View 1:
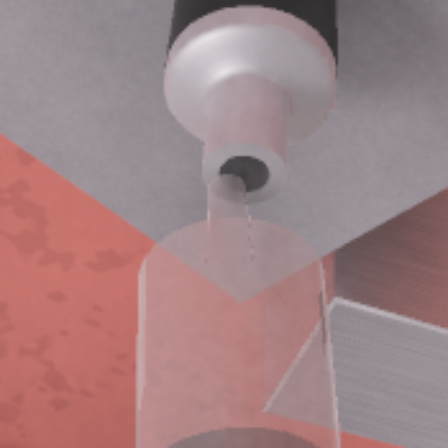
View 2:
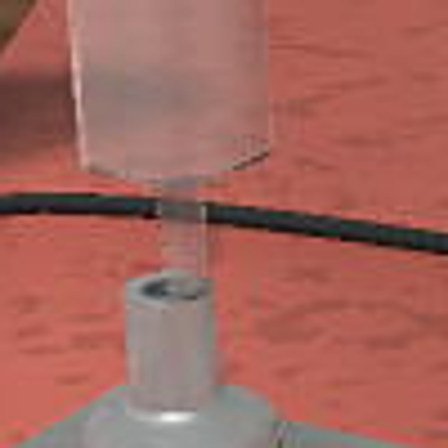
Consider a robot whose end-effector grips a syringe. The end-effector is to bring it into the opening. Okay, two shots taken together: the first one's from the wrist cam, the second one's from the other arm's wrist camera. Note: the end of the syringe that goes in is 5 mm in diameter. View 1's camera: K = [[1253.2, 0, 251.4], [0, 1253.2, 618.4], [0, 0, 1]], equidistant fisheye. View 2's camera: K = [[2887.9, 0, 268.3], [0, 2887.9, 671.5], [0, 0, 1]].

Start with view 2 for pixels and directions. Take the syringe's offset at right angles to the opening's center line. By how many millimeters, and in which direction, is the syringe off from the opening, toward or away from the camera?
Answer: 1.6 mm toward the camera
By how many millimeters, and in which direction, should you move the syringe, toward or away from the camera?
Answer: 1.6 mm away from the camera
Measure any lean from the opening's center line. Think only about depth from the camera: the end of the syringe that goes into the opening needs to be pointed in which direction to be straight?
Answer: Away from the camera
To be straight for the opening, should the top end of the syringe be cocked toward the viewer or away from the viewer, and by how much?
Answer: Toward the viewer, 4.9°
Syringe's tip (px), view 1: [227, 186]
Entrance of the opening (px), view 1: [244, 174]
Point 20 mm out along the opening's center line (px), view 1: [235, 310]
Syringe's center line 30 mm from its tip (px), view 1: [236, 408]
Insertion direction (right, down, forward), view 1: [0.04, -0.89, 0.45]
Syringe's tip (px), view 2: [186, 289]
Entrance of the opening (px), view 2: [167, 288]
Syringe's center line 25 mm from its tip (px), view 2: [169, 41]
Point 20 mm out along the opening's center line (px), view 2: [149, 97]
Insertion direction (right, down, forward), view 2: [0.07, 0.87, 0.48]
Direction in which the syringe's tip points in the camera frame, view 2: [0.06, 0.91, 0.41]
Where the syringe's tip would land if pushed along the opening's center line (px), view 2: [187, 292]
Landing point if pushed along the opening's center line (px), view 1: [227, 184]
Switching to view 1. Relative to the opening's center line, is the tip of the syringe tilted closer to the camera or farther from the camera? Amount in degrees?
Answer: Closer, 1.3°
